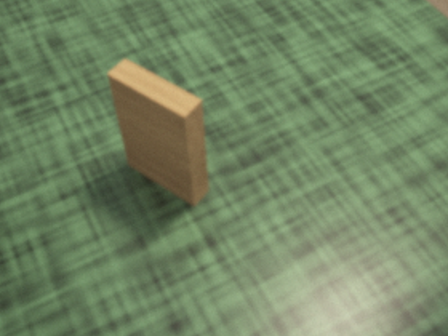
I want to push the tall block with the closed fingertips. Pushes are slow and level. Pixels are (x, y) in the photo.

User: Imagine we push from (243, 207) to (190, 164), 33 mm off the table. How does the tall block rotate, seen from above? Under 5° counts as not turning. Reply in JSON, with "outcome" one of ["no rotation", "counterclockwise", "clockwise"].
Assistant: {"outcome": "no rotation"}
